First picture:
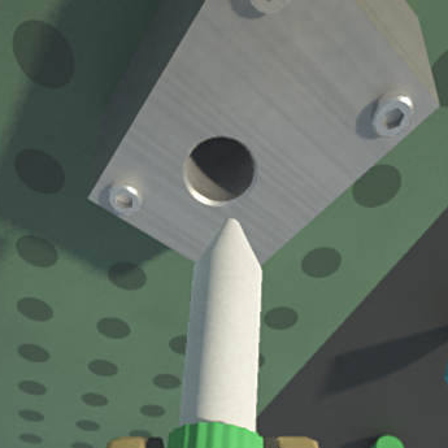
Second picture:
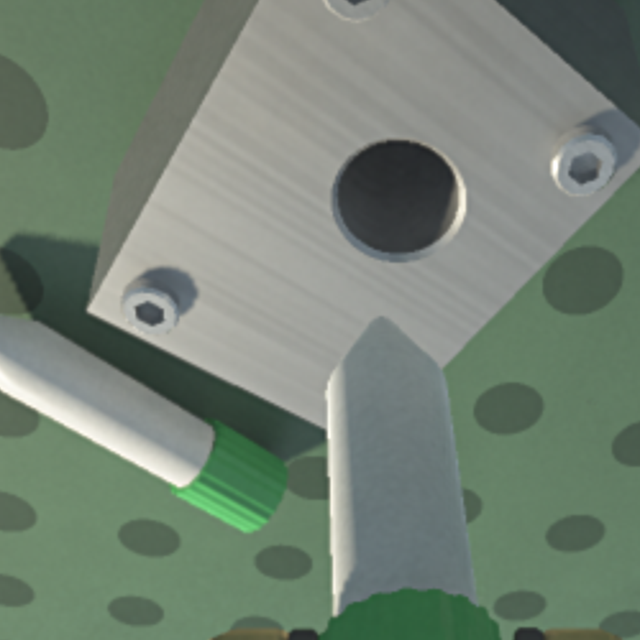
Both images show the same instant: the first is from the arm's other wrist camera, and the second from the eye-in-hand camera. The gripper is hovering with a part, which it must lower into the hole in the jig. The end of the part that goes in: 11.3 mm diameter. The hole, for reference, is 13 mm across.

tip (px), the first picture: (230, 224)
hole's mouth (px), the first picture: (220, 173)
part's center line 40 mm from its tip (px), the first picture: (216, 440)
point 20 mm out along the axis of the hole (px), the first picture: (218, 252)
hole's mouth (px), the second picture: (398, 203)
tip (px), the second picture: (381, 329)
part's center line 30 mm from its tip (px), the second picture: (401, 550)
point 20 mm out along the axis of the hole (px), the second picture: (403, 333)
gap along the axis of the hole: 16 mm
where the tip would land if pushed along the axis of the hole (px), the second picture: (379, 225)
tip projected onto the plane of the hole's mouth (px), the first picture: (231, 161)
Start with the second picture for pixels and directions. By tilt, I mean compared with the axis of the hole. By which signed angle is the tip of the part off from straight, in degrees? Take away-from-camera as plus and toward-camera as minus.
+5°
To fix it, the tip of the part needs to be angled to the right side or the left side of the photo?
It needs to be angled to the right side.
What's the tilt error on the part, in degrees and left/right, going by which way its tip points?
2° left
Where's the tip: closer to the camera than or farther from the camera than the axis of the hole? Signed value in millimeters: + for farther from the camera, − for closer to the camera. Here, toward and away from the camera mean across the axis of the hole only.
3
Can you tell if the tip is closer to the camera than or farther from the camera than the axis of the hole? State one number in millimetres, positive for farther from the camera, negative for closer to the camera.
3
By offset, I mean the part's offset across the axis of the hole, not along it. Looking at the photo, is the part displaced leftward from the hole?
Yes
